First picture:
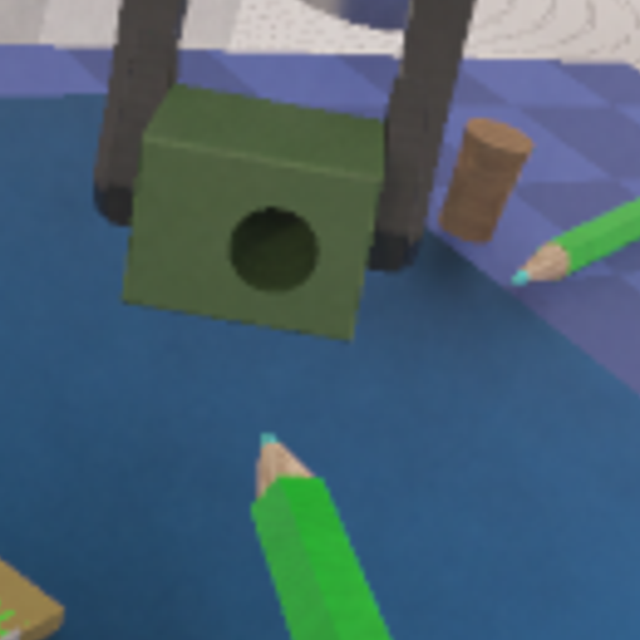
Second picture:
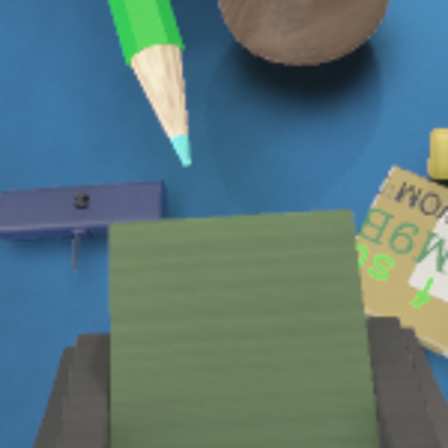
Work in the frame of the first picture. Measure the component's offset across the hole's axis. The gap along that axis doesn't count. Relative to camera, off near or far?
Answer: Far
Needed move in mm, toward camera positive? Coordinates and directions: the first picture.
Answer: 19.4 mm
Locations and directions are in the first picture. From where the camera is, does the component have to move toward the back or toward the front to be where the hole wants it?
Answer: front
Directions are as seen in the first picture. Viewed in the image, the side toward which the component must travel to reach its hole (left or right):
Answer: Left
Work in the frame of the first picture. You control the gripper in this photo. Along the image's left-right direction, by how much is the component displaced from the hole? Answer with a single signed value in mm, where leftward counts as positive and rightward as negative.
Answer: -4.1 mm
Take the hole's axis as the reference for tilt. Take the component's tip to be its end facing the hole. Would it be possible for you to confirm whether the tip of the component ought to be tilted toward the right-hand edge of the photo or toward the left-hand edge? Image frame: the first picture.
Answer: It ought to be tilted toward the right-hand edge.
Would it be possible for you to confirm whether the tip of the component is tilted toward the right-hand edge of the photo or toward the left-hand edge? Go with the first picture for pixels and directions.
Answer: It is tilted toward the left-hand edge.
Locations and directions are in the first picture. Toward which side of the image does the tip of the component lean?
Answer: Left
